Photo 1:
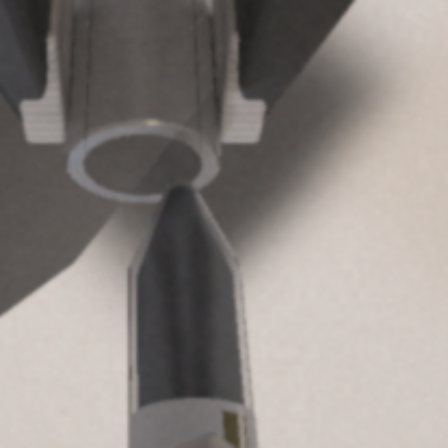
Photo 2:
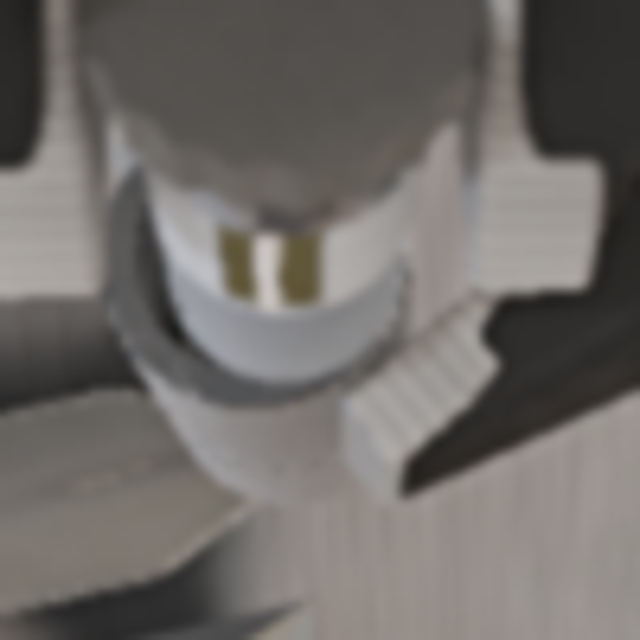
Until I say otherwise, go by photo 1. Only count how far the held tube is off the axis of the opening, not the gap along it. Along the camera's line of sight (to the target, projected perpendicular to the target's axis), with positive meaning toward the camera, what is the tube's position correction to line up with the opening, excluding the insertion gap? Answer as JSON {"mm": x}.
{"mm": 1.1}
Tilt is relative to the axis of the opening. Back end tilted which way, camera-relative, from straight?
Toward the camera.
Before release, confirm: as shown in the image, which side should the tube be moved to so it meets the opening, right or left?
Left
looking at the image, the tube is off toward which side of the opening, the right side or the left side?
the right side
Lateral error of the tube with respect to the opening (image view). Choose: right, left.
Right
